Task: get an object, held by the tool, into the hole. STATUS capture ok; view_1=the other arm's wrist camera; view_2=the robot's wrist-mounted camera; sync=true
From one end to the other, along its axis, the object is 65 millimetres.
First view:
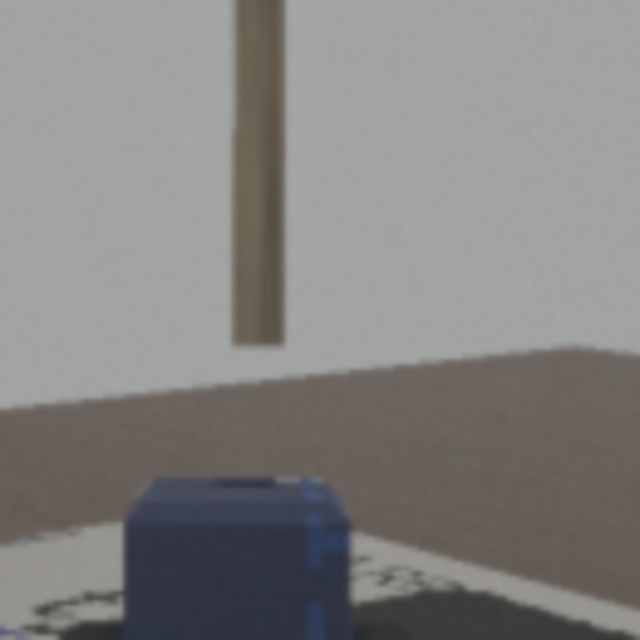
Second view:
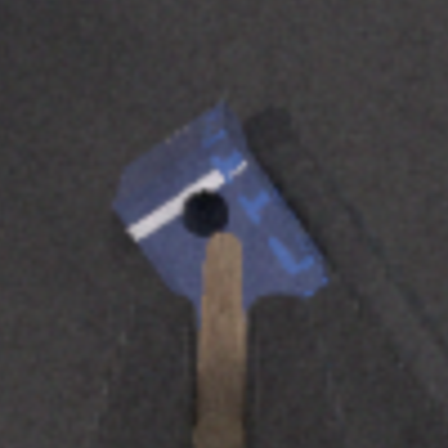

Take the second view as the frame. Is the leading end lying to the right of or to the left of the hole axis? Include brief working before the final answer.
Leading end at [223, 250], hole at [204, 213]
Gap along the axis ≈ 10.8 mm
Pushed straight in, it lands at [224, 229]
Its miss has a component of 19.3 px to the right
Scale that way ≈ 8.33 px/mm
Offset = 19.3 / 8.33 = 2.3 mm
Final answer: right
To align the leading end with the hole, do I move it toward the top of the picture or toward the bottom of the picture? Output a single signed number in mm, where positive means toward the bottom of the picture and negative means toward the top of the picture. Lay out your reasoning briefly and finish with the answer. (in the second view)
Leading end at [223, 250], hole at [204, 213]
Gap along the axis ≈ 10.8 mm
Pushed straight in, it lands at [224, 229]
Its miss has a component of 15.6 px toward the bottom of the picture
Scale that way ≈ 8.28 px/mm
Offset = 15.6 / 8.28 = 1.9 mm
Final answer: -1.9
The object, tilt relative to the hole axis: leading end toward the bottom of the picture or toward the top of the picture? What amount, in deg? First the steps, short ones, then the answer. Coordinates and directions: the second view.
Leading end at [223, 250]
50 mm back along its center line: [220, 381]
If it were straight, that would be at [221, 383]
The difference has a component of 2.0 px toward the top of the picture
At about 11.33 px/mm, that's 2.0 / 11.33 = 0.2 mm
Its rear end leans asin(0.2 / 50) = 0° that way
Final answer: 0 degrees
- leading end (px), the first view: [258, 346]
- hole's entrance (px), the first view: [246, 483]
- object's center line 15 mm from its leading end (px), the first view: [258, 154]
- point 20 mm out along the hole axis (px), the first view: [247, 228]
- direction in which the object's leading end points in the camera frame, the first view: [0.00, 1.00, -0.10]
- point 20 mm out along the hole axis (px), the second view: [202, 252]
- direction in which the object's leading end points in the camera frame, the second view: [0.01, -0.02, 1.00]
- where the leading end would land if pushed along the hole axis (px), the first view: [257, 486]
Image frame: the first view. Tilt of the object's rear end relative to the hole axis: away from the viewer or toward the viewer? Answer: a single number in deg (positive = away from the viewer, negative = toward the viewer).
0
